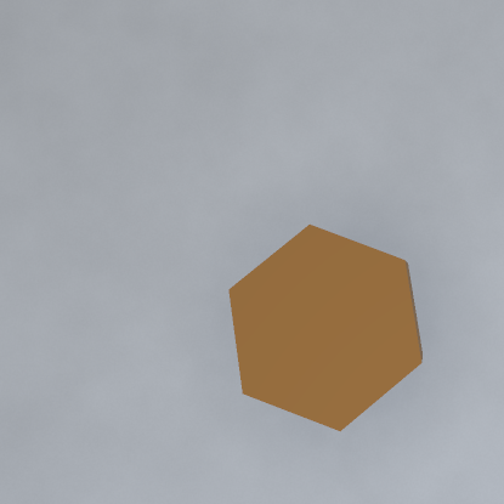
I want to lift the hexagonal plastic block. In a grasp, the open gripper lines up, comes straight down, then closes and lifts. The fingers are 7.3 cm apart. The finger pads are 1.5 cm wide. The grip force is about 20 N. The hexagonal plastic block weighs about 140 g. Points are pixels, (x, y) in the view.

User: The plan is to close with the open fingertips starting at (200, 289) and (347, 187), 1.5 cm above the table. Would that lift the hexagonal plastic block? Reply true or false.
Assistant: false
